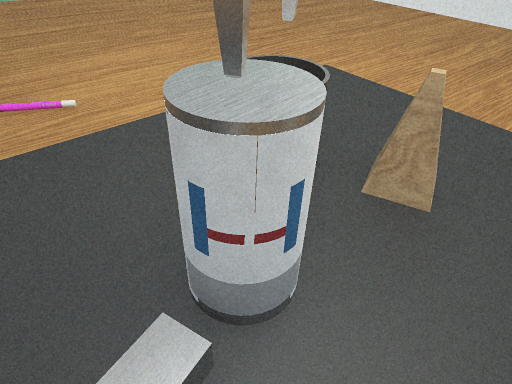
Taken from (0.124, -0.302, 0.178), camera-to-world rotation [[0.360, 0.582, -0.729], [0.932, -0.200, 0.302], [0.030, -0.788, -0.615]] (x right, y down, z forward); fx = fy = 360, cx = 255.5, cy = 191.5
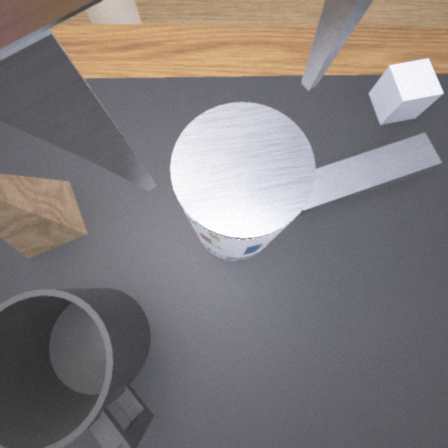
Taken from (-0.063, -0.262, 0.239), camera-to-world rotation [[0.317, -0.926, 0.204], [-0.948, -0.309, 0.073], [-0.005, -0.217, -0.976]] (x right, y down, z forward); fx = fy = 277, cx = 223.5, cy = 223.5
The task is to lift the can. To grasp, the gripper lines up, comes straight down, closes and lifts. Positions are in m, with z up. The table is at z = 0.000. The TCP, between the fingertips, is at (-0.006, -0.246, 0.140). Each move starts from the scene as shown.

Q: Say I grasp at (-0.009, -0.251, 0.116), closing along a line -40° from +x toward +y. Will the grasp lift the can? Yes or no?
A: Yes

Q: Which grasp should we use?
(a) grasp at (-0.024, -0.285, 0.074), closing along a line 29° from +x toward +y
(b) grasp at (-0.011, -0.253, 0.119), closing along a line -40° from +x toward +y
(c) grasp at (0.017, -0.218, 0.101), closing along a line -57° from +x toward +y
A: (b)

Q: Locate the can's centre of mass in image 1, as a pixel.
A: (243, 200)

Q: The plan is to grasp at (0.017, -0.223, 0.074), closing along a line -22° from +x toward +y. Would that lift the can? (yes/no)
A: no

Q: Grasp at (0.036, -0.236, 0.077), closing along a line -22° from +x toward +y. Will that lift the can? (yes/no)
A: no

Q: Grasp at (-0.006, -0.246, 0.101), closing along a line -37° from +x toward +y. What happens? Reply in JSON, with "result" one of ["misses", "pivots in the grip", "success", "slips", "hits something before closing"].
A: {"result": "success"}

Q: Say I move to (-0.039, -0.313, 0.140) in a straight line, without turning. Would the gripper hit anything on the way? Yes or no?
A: No

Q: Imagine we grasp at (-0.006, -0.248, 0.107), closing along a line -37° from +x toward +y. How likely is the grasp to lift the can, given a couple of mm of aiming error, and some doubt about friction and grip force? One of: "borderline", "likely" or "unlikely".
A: likely

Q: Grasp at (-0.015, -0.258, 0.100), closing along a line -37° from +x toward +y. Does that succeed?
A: Yes

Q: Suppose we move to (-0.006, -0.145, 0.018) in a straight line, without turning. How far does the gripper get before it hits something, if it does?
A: About 0.024 m
